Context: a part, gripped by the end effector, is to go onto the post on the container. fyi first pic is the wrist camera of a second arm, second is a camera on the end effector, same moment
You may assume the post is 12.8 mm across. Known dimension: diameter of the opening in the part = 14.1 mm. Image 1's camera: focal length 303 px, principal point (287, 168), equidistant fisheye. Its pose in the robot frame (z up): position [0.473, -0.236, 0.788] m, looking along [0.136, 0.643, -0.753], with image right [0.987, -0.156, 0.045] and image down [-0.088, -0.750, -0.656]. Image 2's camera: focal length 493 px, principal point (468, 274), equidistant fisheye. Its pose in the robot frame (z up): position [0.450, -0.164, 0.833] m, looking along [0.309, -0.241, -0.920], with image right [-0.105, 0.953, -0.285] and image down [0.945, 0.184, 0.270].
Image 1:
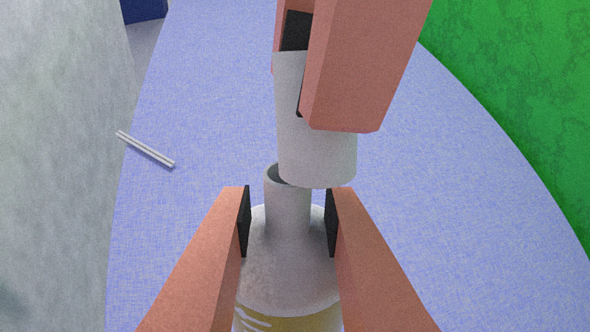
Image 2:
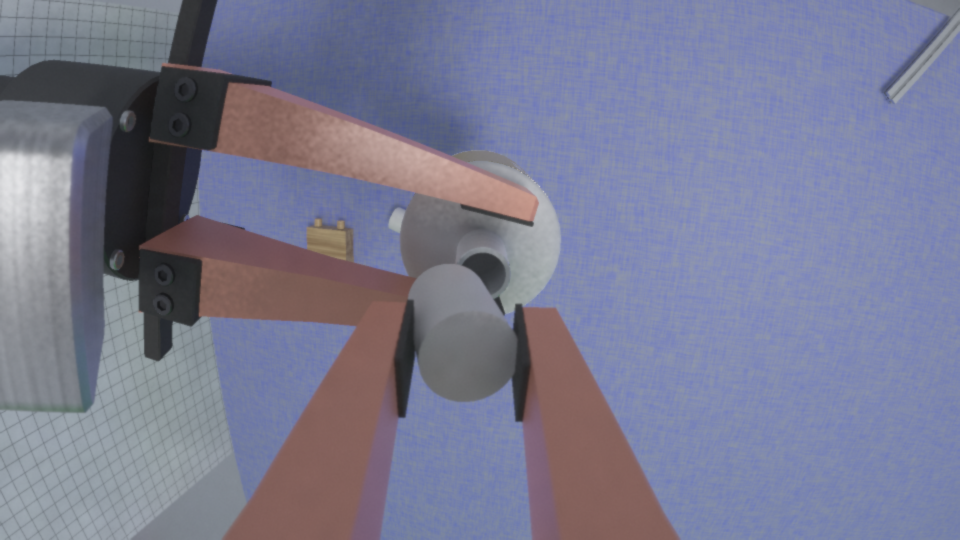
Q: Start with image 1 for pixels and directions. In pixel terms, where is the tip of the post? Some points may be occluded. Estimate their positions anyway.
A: (287, 172)
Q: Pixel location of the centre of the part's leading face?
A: (317, 172)
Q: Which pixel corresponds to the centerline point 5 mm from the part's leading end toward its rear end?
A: (317, 151)
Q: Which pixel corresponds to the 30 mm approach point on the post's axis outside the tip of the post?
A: (287, 52)
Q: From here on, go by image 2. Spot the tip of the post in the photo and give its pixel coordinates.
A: (482, 274)
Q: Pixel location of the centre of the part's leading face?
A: (447, 301)
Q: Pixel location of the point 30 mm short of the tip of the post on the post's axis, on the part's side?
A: (486, 330)
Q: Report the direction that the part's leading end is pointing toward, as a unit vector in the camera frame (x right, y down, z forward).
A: [-0.18, -0.31, 0.93]
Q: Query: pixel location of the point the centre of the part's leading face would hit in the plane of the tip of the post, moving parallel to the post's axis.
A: (448, 295)
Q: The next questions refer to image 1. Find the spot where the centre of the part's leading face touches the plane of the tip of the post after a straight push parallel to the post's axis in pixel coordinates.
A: (316, 186)
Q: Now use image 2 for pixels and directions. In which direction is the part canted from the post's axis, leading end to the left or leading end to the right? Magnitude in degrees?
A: 11 deg left
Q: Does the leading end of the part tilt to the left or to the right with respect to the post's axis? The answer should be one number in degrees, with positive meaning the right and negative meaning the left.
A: -11
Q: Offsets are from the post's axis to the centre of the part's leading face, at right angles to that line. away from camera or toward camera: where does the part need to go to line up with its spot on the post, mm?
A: toward camera, 5 mm
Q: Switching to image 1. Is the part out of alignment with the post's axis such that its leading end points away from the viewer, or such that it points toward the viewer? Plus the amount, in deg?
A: 10 deg toward
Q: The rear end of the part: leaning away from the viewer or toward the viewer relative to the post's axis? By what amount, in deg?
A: 10 deg away
